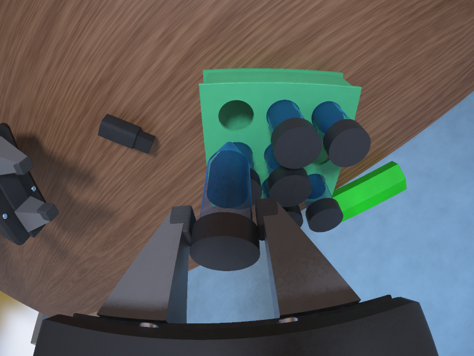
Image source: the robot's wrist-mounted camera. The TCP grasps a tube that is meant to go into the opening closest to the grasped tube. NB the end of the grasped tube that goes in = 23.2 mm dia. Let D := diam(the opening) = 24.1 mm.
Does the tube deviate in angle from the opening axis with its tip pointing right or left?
Right
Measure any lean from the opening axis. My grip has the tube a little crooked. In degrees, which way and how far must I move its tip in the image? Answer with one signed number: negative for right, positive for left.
3°
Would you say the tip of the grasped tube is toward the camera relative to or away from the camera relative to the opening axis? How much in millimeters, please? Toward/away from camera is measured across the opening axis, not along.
7.0 mm away
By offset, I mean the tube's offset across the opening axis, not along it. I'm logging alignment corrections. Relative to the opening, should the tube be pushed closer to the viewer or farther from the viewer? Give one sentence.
It should be pushed closer to the viewer.
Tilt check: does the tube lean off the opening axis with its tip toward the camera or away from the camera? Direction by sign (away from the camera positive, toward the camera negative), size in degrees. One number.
-2
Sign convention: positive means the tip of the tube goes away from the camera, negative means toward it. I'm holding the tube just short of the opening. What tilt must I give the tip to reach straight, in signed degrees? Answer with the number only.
2
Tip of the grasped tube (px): (229, 145)
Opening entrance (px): (236, 116)
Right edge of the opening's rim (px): (253, 115)
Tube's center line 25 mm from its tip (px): (228, 172)
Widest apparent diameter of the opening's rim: 36 px
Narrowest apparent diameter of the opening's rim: 31 px
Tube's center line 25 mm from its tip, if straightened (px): (230, 171)
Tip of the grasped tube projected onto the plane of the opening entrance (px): (228, 126)
